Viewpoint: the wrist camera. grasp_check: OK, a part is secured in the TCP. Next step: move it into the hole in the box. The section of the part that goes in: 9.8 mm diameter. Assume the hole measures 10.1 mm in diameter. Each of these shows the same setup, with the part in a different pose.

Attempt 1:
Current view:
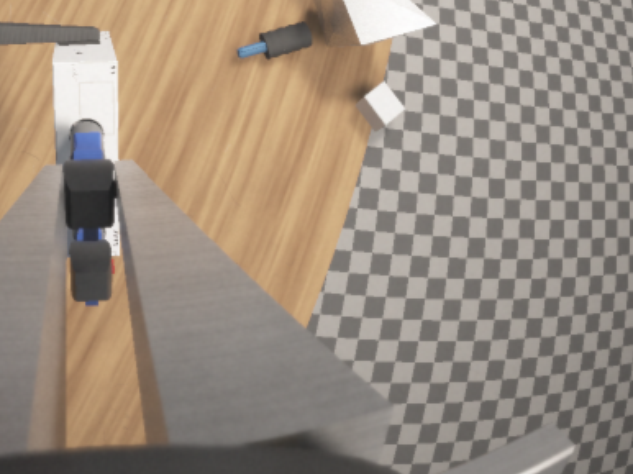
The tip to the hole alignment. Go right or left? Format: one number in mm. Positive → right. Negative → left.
-0.1
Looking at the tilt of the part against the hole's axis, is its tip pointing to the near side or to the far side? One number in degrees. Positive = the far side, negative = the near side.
0
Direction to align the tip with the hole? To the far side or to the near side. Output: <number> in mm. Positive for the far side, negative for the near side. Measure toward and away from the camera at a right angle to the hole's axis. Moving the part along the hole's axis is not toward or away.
-0.1

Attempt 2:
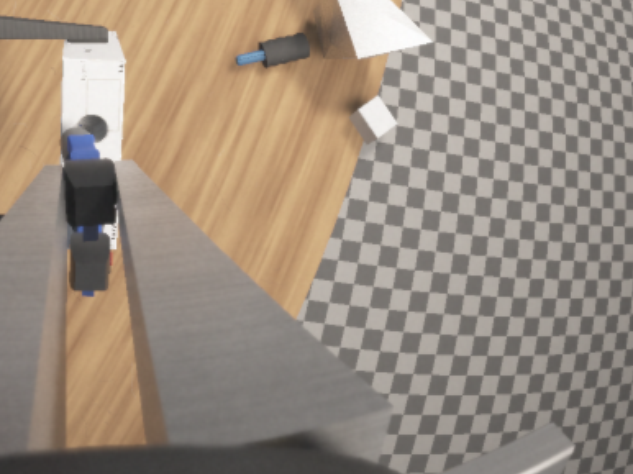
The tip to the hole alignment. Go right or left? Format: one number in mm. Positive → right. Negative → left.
5.0
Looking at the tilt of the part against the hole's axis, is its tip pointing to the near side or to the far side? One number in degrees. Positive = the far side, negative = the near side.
3
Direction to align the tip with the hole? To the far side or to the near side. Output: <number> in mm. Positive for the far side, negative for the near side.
-1.2

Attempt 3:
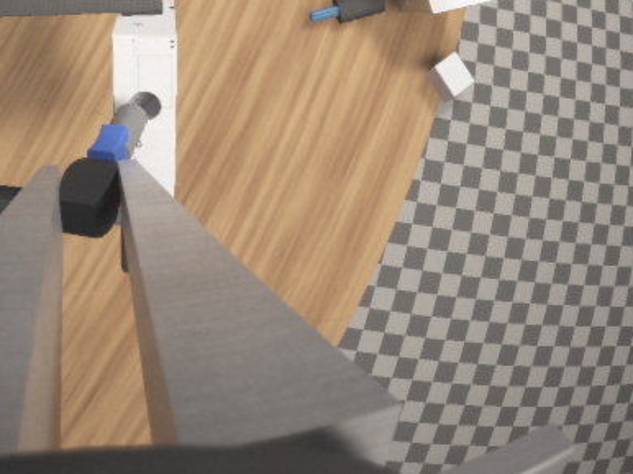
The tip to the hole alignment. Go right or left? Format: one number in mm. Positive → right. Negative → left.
3.4
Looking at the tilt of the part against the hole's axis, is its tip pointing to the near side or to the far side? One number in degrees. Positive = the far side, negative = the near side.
-8
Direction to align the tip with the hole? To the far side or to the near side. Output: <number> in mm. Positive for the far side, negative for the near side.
-0.6

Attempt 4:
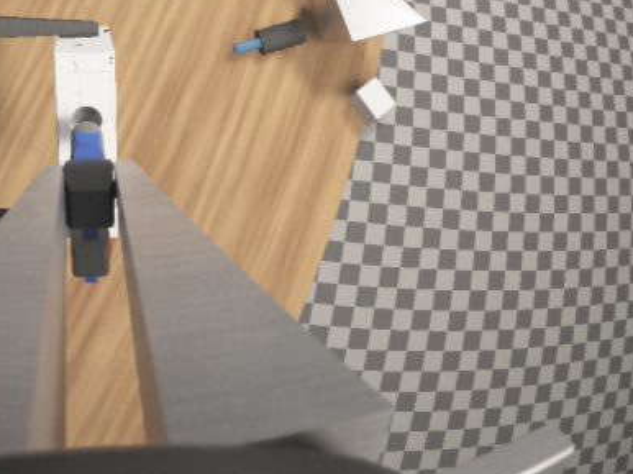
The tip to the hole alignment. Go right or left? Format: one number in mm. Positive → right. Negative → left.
0.0
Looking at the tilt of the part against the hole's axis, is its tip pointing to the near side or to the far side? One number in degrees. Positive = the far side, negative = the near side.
0
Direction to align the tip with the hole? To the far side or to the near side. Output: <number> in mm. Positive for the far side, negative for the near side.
0.0

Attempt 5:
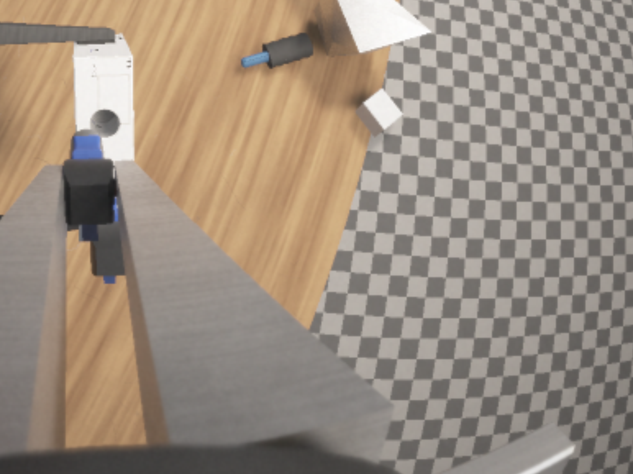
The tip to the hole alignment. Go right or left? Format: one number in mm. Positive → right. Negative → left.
6.2
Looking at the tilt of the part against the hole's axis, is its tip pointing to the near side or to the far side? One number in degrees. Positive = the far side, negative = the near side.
2
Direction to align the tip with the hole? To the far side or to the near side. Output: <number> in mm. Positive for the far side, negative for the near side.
-0.5

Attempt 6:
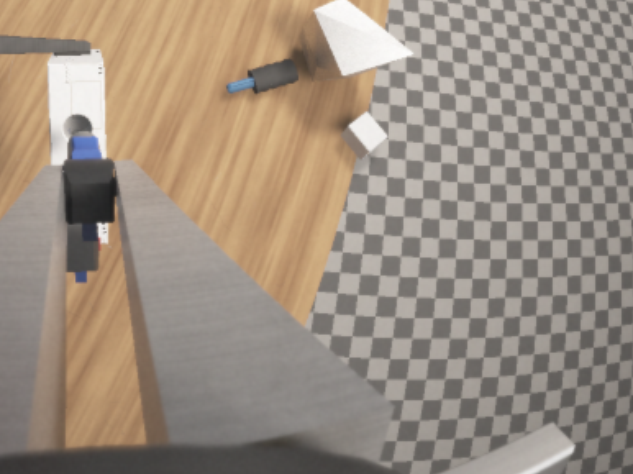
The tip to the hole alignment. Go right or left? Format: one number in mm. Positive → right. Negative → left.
-2.0
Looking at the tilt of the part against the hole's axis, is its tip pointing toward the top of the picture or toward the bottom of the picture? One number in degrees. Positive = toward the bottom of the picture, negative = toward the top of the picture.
-1
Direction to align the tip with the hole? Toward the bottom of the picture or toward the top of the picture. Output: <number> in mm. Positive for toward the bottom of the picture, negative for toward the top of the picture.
0.6

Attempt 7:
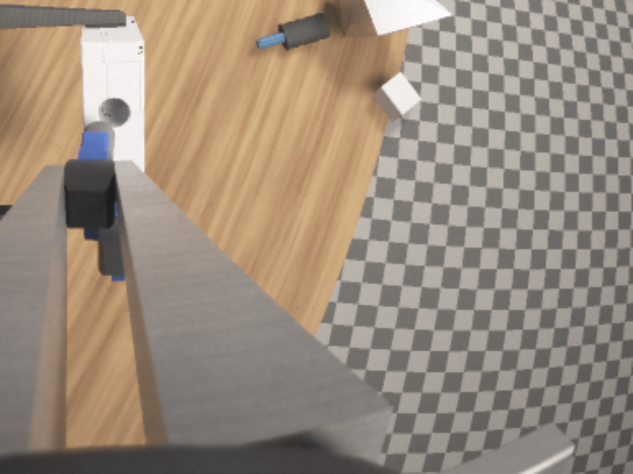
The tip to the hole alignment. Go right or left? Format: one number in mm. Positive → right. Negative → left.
4.9
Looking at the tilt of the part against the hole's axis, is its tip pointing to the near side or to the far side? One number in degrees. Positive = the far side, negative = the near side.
0
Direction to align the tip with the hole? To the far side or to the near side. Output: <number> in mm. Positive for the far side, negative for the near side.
-4.2

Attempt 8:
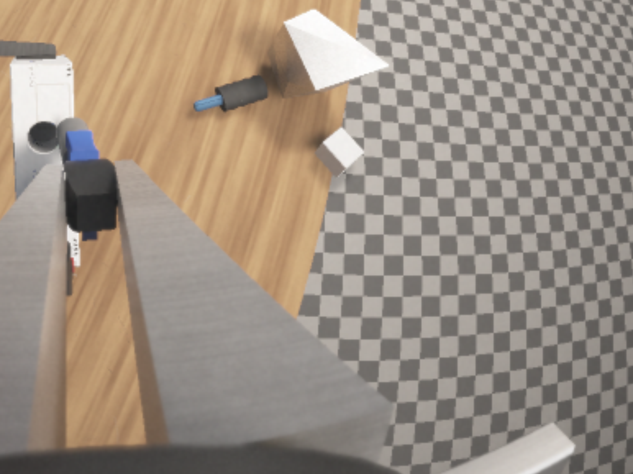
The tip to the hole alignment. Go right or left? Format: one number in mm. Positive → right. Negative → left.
-8.5
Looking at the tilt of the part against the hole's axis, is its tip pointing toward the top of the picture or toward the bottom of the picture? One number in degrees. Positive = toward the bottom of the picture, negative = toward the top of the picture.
-13
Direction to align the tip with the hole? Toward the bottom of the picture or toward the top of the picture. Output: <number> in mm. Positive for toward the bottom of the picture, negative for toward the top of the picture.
2.9
